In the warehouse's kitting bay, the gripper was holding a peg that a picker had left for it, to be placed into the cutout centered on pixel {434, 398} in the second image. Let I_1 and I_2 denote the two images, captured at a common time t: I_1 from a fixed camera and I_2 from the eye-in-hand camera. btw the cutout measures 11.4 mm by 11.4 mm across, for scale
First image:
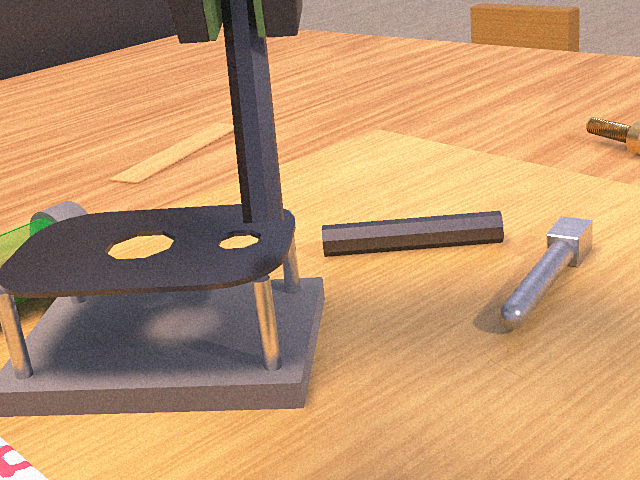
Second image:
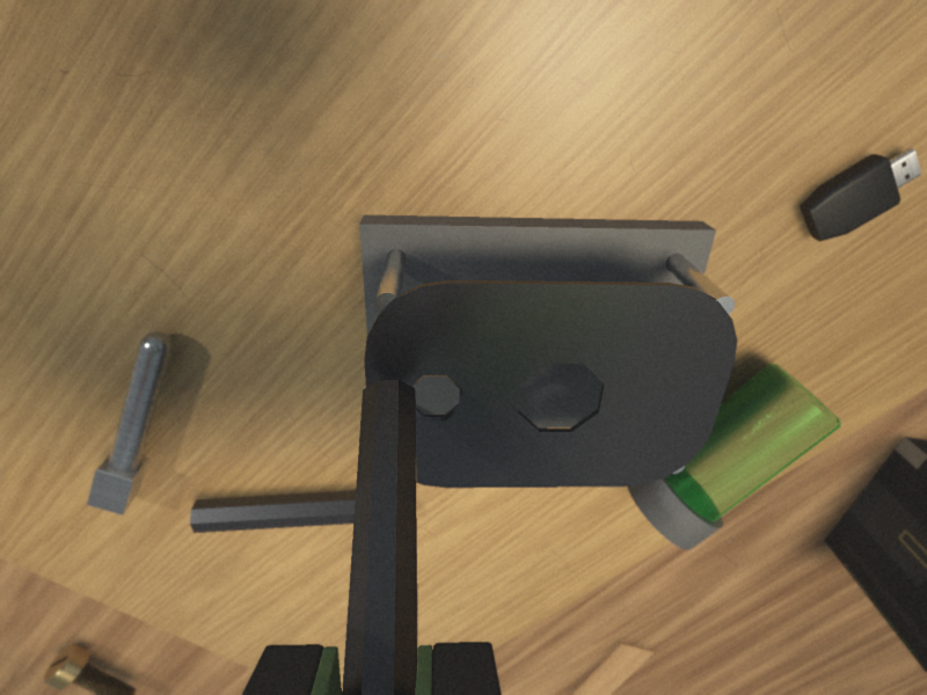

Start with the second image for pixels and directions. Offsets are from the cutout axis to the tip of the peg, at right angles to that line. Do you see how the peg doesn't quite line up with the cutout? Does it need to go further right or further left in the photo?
It needs to go further right.
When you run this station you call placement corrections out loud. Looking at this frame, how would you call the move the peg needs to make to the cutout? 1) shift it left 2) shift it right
2
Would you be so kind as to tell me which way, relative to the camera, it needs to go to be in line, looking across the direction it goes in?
Away from the camera
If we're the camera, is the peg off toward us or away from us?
toward us
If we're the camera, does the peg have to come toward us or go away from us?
away from us
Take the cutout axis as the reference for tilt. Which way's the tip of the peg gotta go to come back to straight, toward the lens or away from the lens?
Away
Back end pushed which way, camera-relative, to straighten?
Toward the camera.
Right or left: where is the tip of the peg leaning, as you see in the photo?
left
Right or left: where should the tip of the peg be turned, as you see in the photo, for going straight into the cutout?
right
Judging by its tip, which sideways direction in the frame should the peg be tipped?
Right
